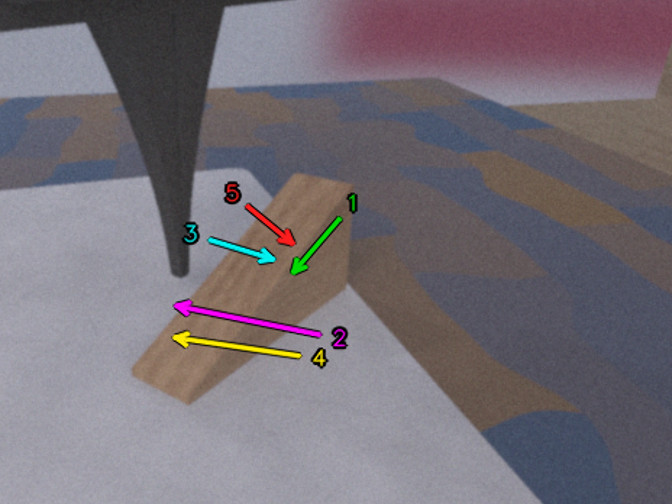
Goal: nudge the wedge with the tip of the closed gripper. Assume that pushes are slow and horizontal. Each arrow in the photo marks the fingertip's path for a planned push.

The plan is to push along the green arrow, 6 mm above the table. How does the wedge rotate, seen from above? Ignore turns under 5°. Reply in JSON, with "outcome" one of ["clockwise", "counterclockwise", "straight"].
{"outcome": "straight"}
